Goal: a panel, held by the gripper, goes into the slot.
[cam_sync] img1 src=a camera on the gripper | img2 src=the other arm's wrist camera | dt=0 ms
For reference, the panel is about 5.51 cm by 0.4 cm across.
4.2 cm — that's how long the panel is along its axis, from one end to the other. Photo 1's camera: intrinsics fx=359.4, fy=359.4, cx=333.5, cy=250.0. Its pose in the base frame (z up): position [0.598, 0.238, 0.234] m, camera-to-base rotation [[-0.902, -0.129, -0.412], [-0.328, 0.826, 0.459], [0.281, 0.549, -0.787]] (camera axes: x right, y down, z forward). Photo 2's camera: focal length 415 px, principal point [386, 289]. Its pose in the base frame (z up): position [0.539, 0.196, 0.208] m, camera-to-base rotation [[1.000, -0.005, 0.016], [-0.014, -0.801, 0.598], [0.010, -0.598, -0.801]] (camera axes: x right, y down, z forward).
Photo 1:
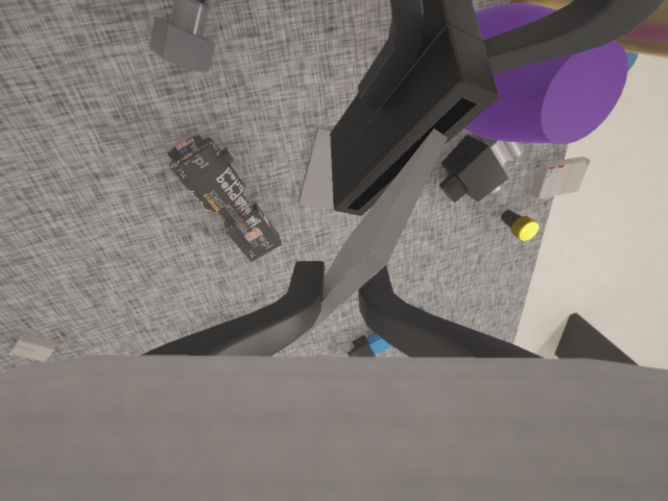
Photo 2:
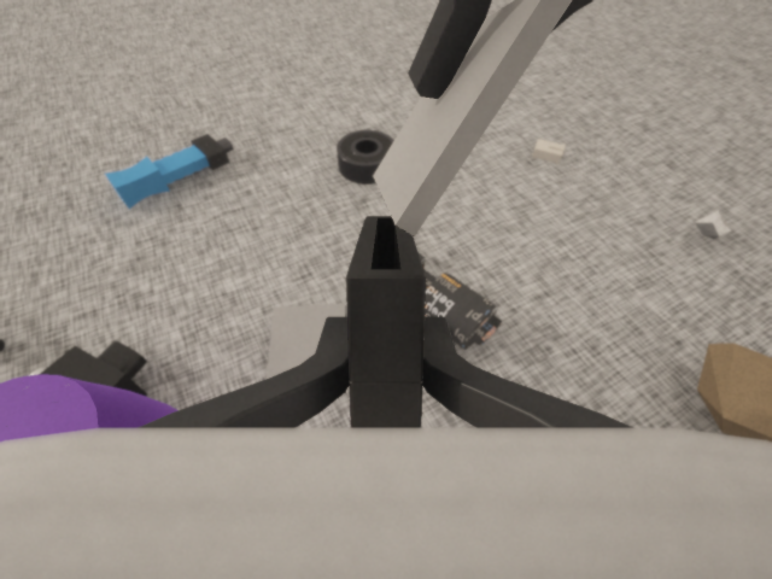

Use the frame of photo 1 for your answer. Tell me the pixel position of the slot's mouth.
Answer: [398, 166]
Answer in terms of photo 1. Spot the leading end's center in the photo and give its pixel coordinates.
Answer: [386, 198]
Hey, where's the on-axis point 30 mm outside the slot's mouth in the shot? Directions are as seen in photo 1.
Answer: [410, 261]
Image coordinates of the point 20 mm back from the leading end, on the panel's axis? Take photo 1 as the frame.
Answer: [361, 244]
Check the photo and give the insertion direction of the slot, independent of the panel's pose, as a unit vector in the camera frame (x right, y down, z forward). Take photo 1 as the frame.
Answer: [-0.04, -0.92, 0.38]
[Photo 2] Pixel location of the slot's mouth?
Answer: [386, 236]
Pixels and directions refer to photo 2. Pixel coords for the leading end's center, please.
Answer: [388, 199]
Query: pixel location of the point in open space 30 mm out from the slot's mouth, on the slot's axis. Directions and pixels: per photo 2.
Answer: [386, 86]
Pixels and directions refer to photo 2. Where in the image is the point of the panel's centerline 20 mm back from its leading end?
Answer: [437, 120]
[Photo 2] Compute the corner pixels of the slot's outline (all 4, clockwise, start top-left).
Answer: [377, 217], [394, 217], [401, 269], [370, 269]
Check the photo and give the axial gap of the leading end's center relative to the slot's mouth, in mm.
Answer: 7.4 mm
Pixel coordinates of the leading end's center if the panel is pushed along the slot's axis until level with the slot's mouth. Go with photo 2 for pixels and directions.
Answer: [388, 230]
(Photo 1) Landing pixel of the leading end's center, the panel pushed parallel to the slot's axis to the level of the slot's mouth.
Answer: [384, 178]
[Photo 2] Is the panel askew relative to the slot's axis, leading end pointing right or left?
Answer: left
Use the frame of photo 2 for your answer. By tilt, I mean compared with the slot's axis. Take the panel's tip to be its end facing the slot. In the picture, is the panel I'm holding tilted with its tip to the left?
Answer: Yes
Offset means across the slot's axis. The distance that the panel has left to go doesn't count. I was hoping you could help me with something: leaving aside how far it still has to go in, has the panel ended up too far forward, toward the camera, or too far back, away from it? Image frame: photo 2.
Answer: back
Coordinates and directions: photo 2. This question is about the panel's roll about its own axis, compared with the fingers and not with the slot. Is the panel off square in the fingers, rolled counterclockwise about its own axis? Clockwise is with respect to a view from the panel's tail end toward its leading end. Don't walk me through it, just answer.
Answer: no
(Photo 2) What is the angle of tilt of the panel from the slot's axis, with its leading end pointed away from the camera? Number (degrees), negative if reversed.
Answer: 2
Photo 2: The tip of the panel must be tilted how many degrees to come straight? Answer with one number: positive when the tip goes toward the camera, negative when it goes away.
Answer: +2°
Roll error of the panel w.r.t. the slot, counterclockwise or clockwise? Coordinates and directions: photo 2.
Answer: counterclockwise
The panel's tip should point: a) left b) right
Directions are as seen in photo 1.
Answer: a
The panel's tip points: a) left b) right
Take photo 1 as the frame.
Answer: b
